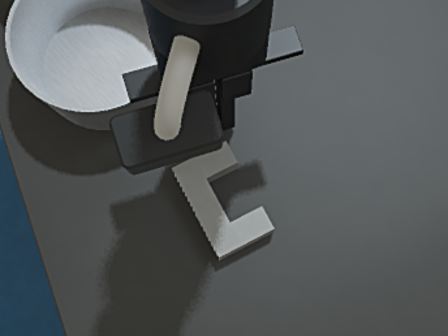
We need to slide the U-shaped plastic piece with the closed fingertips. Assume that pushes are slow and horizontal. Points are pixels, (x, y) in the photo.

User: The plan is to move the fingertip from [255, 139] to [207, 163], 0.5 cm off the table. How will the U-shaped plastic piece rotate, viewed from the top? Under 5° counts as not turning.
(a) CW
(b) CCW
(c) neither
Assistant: b
